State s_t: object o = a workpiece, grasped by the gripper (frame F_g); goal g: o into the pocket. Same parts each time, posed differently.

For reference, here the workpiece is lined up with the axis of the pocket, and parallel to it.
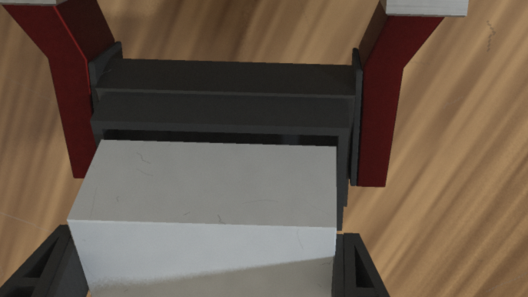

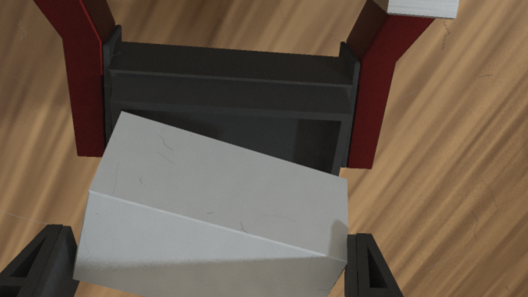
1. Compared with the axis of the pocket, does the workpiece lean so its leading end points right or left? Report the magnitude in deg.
7° right
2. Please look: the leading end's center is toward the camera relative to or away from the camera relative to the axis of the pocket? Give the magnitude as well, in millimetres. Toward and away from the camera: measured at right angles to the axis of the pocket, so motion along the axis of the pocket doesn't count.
4 mm toward
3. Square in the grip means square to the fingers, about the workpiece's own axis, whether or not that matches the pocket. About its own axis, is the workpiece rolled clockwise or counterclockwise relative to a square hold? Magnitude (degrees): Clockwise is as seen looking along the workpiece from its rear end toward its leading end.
19° clockwise
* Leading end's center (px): [223, 187]
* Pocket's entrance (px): [230, 159]
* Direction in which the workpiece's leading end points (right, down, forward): [0.02, -0.66, 0.75]

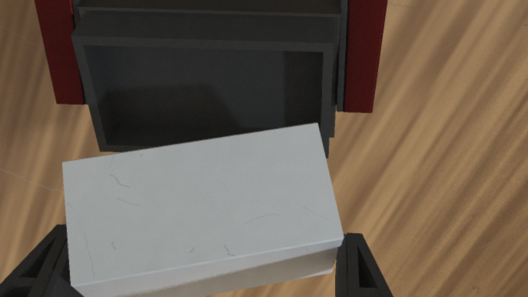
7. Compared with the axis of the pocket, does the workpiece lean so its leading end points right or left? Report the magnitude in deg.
20° left
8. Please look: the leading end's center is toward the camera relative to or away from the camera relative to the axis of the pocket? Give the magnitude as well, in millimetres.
6 mm away
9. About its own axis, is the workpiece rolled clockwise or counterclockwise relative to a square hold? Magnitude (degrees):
3° clockwise
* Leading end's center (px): [199, 167]
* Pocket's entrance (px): [208, 101]
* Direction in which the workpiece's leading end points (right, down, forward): [-0.20, -0.91, 0.35]
